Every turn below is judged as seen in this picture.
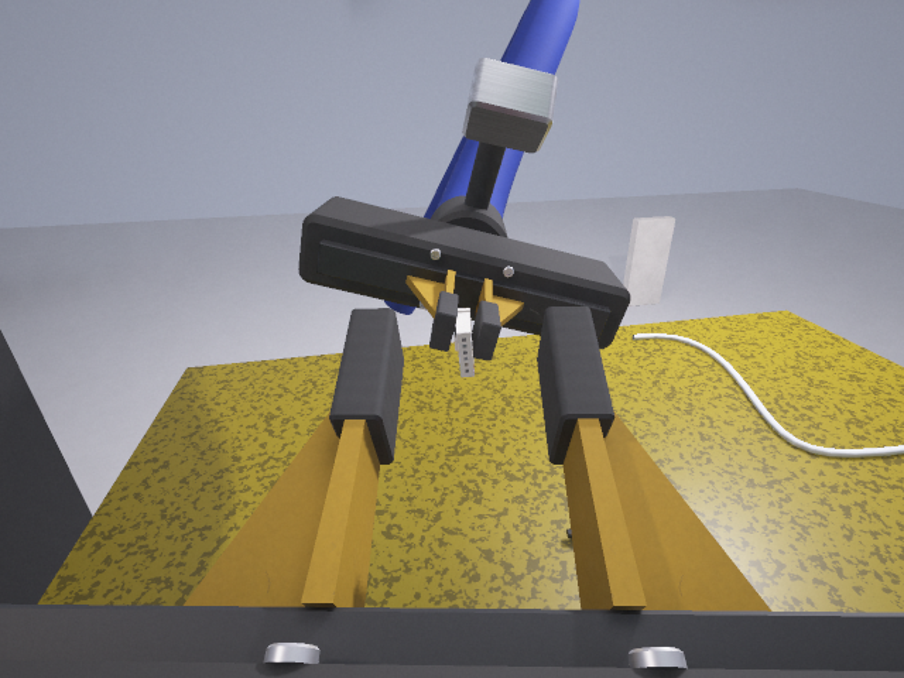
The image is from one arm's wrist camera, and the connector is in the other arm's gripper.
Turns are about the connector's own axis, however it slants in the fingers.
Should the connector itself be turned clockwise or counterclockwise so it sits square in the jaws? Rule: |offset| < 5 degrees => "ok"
Clockwise
